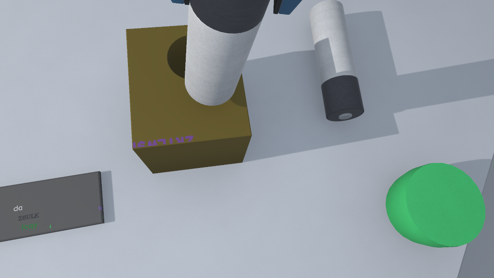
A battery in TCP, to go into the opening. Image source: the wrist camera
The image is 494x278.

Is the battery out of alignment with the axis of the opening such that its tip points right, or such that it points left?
left

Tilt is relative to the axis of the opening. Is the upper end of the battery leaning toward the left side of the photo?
No

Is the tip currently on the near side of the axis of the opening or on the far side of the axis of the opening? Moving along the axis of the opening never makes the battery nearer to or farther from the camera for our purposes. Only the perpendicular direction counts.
near side

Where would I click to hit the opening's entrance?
(192, 56)

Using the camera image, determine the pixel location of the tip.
(210, 82)

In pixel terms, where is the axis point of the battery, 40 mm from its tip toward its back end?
(223, 23)

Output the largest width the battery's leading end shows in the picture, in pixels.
52 px

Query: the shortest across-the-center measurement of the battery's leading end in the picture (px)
46 px

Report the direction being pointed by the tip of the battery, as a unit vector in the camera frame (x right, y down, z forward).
[-0.20, 0.29, 0.94]

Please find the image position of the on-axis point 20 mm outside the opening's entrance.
(189, 29)

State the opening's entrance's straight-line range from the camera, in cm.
15.6 cm

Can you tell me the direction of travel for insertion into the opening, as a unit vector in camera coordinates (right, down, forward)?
[-0.09, 0.30, 0.95]

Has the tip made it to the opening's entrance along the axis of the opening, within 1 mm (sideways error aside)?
no

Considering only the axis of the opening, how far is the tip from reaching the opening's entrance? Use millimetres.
7.2 mm

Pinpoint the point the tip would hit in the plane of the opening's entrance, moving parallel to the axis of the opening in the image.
(210, 89)

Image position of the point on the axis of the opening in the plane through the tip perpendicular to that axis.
(191, 47)

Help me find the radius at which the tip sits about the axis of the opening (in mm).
17.8 mm
